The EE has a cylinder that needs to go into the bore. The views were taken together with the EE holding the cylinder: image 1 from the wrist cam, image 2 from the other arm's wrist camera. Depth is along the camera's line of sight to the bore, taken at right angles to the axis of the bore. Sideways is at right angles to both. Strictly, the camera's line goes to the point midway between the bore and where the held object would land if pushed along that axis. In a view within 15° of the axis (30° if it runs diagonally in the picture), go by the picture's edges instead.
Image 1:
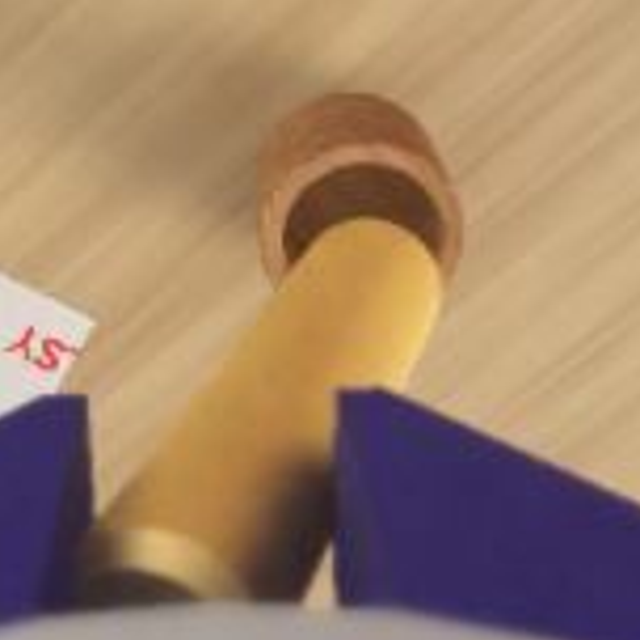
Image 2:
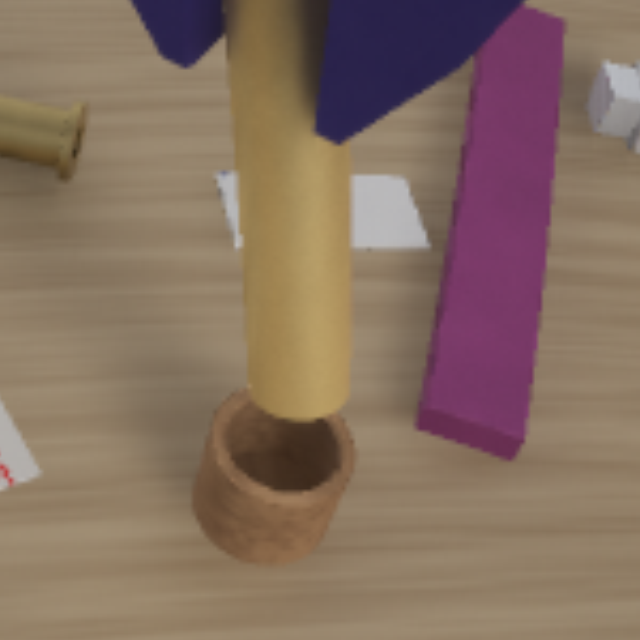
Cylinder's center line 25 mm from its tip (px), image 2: (297, 273)
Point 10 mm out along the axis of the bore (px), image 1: (370, 272)
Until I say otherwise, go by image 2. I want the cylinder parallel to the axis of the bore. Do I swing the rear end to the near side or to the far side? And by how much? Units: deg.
10° to the near side
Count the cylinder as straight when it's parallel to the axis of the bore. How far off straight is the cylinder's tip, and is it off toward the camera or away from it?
10°, toward the camera
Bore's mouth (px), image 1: (362, 240)
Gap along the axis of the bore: 13 mm
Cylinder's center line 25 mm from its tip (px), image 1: (326, 357)
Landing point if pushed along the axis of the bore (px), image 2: (283, 441)
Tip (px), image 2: (299, 396)
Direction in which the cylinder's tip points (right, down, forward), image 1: [0.30, -0.30, 0.91]
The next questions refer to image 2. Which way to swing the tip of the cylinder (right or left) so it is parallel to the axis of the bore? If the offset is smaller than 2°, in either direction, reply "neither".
Left
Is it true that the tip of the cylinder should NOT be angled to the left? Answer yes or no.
no
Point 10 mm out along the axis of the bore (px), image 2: (295, 408)
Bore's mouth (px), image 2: (283, 441)
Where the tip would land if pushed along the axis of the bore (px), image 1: (361, 239)
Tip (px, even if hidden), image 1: (372, 282)
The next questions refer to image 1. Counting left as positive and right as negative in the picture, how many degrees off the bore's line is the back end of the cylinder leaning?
15°
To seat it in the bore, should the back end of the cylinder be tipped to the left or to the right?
right
